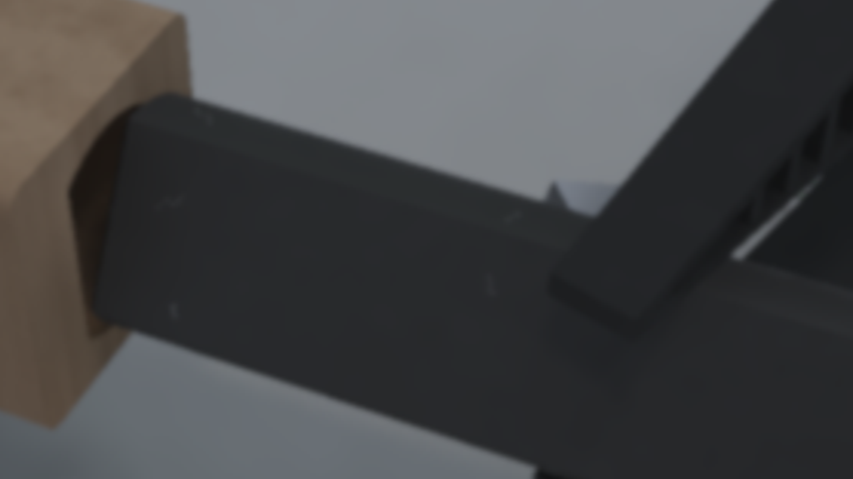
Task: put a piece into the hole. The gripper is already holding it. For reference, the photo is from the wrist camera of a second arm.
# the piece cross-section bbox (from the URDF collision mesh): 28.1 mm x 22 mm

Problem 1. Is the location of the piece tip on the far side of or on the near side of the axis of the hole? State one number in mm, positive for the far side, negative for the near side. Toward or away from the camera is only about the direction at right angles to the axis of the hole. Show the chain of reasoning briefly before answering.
Tip at [137, 206], hole at [116, 222]
Gap along the axis ≈ 1.4 mm
Pushed straight in, it lands at [126, 203]
Its miss has a component of 3.0 px to the far side
Scale that way ≈ 3.72 px/mm
Offset = 3.0 / 3.72 = 0.8 mm
Answer: 0.8
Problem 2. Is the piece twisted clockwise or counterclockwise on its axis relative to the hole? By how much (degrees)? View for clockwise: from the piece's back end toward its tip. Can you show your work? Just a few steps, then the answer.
Across its tip, its midline runs from [116, 312] to [158, 97]
Matched to the hole, that would run from [146, 286] to [126, 119]
So it's rolled about 32° clockwise
Answer: 32 deg clockwise
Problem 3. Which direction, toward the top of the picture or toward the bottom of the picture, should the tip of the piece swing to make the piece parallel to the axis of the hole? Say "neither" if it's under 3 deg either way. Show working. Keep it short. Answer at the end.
Tip at [137, 206]
50 mm back along its center line: [536, 332]
If it were straight, that would be at [534, 338]
The difference has a component of 6.6 px toward the top of the picture
At about 9.16 px/mm, that's 6.6 / 9.16 = 0.7 mm
Its back end leans asin(0.7 / 50) = 1° that way, so its tip points toward the bottom of the picture
Answer: neither
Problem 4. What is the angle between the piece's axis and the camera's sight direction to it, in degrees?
65
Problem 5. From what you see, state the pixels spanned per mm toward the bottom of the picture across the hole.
8.6
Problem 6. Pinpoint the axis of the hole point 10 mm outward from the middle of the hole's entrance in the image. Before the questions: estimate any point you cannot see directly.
[192, 247]
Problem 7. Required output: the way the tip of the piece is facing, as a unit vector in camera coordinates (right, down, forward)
[-0.91, -0.29, 0.29]
